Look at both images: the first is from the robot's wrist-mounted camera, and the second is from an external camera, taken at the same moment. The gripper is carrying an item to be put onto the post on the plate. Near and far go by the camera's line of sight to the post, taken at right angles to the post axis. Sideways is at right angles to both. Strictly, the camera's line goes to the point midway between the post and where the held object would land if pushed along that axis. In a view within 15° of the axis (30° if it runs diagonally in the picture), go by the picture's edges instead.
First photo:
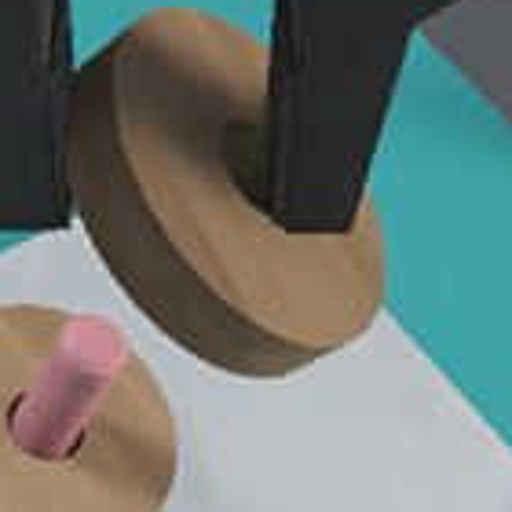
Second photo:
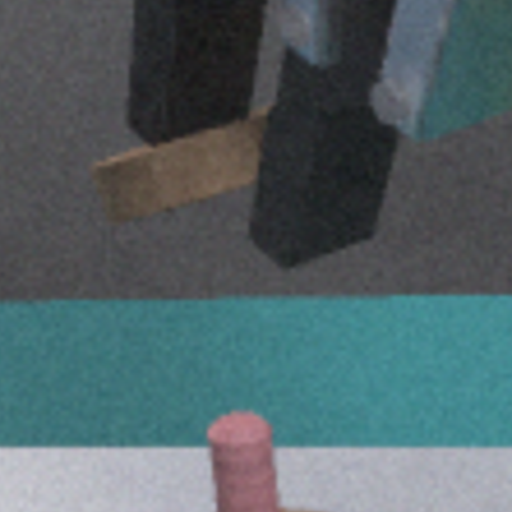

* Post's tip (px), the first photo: (98, 339)
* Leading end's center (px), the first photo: (201, 206)
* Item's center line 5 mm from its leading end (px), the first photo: (243, 179)
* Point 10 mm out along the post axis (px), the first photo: (131, 286)
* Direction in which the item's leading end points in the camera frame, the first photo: [-0.66, 0.47, 0.59]
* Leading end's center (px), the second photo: (240, 181)
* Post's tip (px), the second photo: (238, 422)
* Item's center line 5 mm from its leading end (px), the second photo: (226, 139)
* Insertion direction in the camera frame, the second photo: [0.12, 0.98, 0.15]
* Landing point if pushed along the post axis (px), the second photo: (265, 412)
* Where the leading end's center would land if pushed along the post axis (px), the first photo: (96, 372)
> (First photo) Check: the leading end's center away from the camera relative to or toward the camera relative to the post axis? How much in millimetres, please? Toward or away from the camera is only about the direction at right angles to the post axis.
Toward, 4 mm
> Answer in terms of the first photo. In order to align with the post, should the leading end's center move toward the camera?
No
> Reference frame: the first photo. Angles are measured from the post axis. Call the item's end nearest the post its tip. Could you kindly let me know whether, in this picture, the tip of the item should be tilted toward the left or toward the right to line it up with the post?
The tip should be tilted toward the right.
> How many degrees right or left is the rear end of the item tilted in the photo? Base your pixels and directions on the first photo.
20° right.
